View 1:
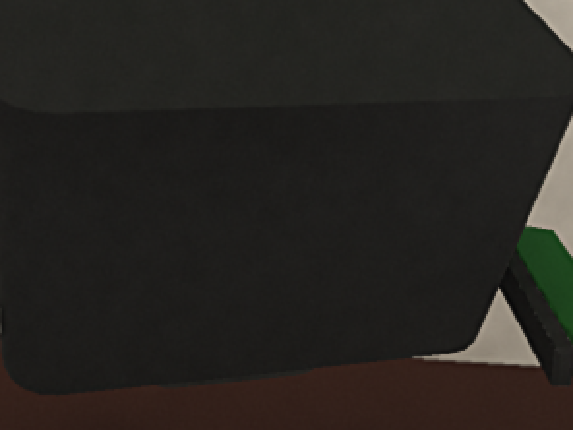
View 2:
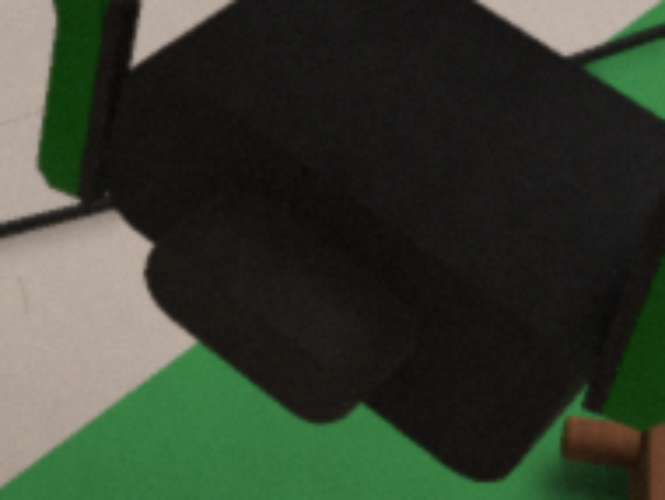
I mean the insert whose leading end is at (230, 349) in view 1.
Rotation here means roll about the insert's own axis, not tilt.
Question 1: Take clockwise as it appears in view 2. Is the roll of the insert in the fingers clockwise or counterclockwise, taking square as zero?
clockwise
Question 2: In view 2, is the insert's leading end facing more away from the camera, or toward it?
toward
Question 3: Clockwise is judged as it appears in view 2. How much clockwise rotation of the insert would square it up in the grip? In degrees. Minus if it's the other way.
-11
